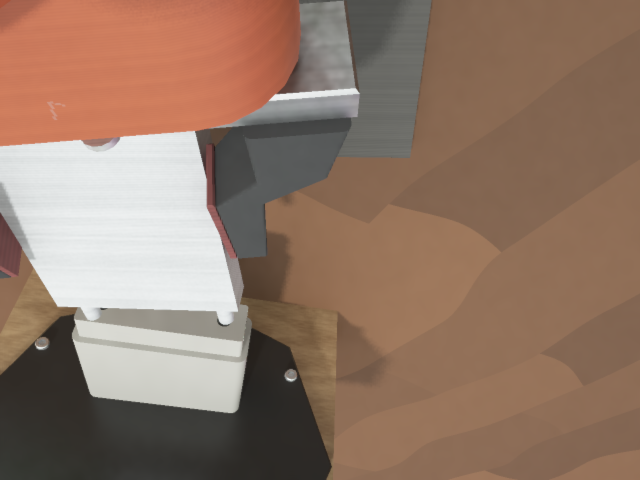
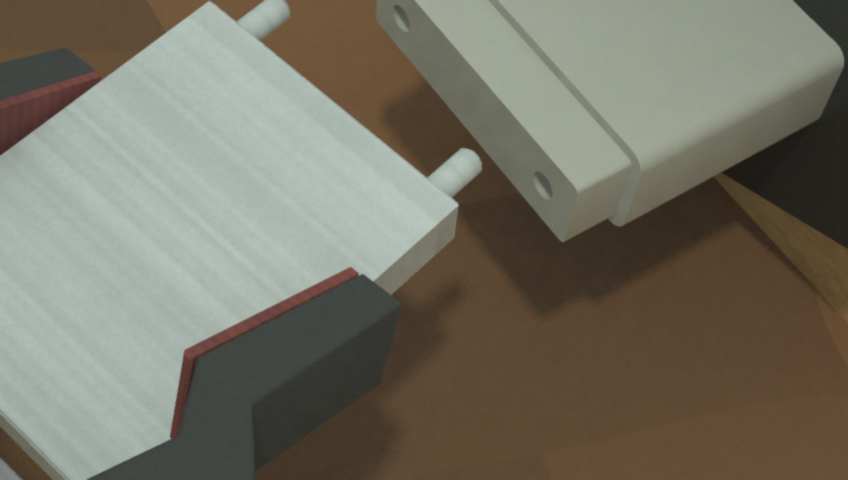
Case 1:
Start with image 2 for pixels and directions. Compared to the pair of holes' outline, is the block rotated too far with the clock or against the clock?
with
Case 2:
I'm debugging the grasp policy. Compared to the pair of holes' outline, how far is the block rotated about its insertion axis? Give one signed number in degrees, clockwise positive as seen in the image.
2°
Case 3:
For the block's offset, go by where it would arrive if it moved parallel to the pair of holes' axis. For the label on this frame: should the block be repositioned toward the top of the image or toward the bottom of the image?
Bottom
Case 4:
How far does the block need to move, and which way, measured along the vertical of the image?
8.4 mm toward the bottom
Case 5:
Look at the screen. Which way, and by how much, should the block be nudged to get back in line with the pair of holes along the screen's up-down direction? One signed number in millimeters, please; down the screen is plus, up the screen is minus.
+8.4 mm
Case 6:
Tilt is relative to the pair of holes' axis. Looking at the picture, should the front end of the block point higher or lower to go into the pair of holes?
lower
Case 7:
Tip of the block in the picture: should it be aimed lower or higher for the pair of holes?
lower
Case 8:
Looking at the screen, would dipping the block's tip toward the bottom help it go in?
Yes
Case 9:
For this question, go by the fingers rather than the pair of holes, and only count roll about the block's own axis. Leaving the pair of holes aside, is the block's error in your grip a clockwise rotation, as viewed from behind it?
Yes
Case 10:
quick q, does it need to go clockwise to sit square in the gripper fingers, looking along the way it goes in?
no
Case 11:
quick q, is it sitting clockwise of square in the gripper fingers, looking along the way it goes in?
yes
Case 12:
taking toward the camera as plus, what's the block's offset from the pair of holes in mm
+8.9 mm
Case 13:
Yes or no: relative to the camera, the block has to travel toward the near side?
No
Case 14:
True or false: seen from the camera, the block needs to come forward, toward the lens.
False
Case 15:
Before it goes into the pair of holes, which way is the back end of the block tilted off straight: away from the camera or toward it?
The back end is tilted 4° toward the camera.
